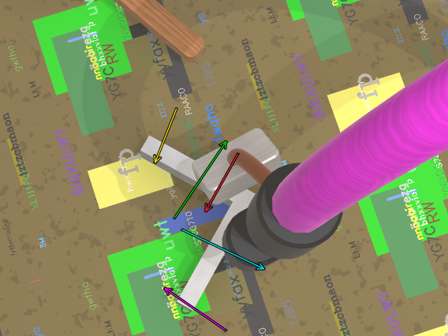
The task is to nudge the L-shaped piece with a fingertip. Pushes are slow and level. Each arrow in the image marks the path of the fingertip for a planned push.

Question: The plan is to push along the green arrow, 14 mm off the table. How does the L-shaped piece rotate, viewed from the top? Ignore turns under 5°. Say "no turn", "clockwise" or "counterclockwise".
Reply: clockwise
